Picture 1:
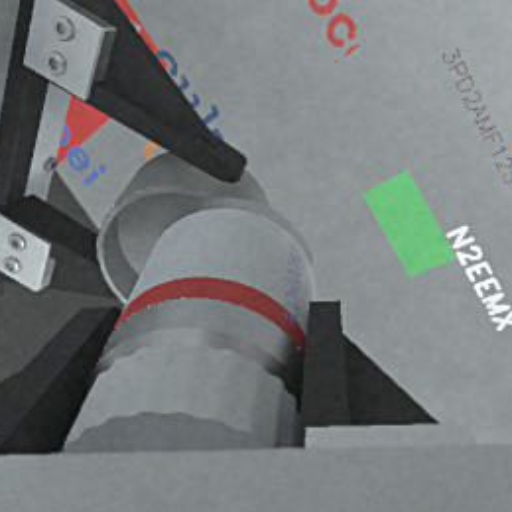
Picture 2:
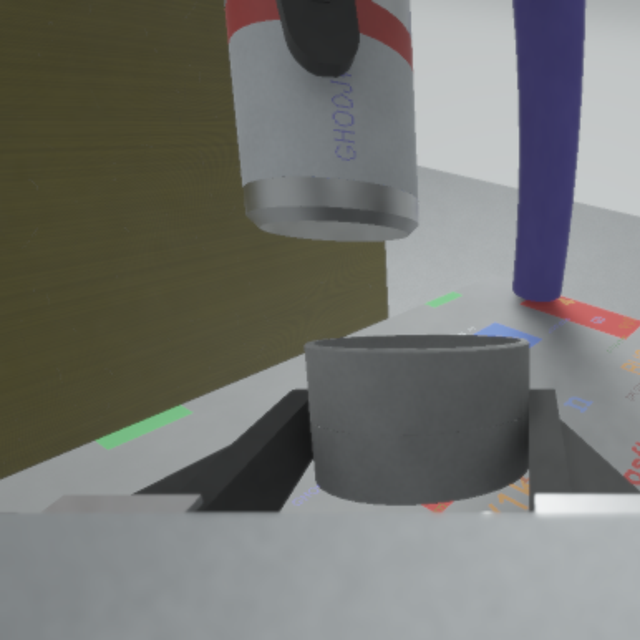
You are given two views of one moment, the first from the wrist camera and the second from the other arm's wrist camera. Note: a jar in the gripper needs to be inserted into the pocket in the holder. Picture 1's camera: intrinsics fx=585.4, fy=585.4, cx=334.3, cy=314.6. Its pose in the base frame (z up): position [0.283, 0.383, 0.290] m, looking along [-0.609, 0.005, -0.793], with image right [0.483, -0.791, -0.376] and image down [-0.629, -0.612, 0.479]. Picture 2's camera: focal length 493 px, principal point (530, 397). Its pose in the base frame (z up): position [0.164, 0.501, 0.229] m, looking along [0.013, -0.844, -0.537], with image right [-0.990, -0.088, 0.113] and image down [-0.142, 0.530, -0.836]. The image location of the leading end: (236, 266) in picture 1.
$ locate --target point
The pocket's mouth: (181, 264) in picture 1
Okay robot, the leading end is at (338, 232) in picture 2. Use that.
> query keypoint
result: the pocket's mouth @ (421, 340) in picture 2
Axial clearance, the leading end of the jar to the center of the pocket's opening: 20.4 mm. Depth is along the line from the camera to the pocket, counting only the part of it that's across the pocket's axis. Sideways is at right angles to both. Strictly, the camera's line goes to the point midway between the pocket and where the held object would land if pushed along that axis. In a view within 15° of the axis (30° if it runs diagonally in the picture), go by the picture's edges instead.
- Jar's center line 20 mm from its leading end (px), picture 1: (221, 325)
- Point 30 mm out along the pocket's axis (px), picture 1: (150, 341)
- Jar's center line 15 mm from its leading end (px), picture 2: (332, 150)
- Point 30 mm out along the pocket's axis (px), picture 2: (415, 166)
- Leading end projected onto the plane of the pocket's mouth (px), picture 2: (345, 337)
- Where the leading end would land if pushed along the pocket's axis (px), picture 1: (247, 220)
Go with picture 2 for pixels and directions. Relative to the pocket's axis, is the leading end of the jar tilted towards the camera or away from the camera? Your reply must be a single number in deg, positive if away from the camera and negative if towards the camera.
0
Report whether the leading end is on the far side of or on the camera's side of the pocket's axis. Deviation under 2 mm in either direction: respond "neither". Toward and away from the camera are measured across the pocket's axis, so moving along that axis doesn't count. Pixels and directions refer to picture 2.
Far side
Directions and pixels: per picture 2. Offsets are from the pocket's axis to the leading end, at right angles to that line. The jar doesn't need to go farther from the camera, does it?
No, it doesn't.
